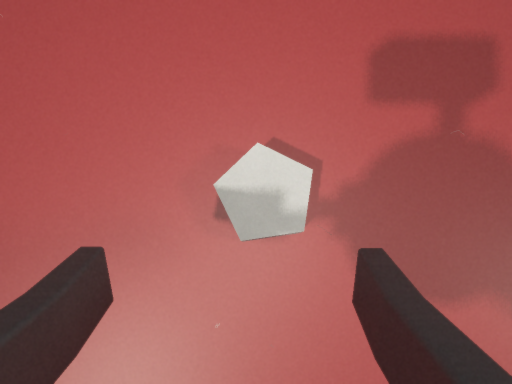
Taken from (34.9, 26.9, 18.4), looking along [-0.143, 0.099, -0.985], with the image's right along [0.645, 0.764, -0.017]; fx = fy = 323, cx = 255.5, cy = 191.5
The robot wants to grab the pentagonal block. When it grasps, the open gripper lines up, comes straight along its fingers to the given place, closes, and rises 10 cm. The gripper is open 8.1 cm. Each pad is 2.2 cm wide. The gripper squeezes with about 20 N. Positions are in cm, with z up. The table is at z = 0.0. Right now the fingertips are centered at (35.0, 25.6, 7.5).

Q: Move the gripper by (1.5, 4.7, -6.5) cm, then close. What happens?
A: A finger hits the pentagonal block on the way in.

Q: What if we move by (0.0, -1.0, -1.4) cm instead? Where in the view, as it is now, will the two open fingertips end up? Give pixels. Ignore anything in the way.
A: (103, 291) and (323, 292)

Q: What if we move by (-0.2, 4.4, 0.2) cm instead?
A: (209, 185) and (450, 185)

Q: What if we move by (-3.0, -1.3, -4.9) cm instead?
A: (97, 236) and (262, 237)
